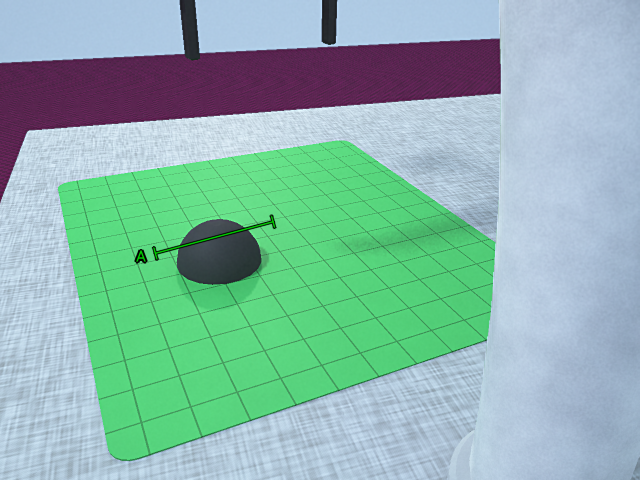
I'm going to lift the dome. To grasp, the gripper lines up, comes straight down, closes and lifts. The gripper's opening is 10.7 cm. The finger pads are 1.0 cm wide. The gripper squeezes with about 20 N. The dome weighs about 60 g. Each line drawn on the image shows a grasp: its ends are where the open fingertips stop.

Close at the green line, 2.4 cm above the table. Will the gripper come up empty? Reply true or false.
true
